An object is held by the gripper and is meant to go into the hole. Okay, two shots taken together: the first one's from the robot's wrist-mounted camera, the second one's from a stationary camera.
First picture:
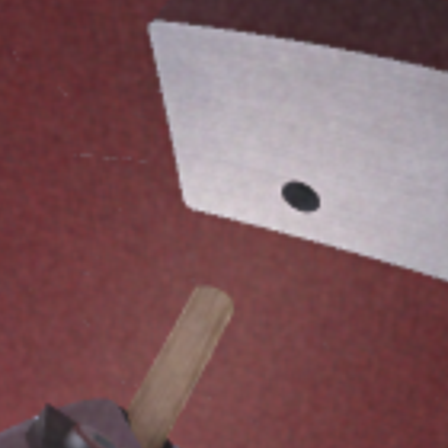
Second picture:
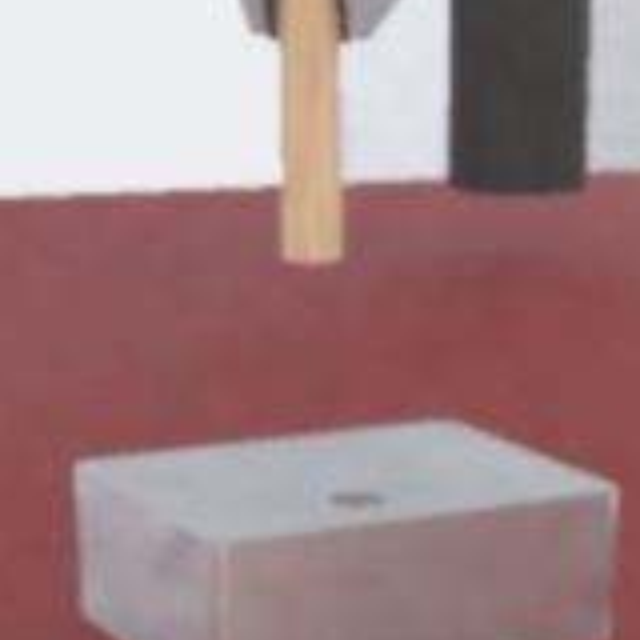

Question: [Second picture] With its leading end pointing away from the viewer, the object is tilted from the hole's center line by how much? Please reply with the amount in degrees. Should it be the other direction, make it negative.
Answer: 0.0
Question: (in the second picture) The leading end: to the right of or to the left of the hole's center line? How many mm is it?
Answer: left, 7.4 mm
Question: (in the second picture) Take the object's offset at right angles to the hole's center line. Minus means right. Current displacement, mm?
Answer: 7.4 mm
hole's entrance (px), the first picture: [300, 197]
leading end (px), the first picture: [213, 301]
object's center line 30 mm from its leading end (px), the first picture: [156, 406]
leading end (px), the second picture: [312, 257]
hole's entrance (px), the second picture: [357, 499]
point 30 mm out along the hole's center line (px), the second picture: [356, 328]
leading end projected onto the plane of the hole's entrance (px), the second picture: [315, 498]
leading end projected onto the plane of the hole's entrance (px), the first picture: [277, 180]
